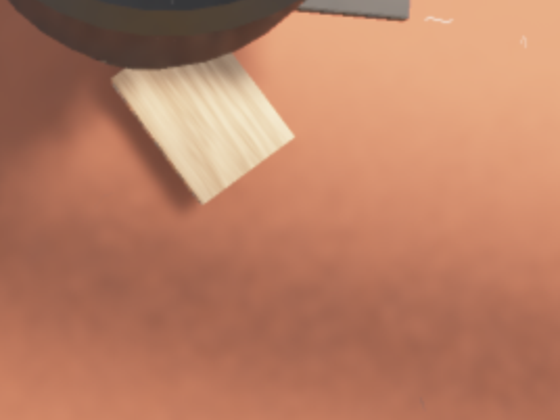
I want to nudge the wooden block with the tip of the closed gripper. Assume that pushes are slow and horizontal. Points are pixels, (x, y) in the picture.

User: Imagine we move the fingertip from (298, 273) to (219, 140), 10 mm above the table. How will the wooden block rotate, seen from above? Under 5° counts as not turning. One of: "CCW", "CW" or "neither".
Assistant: neither
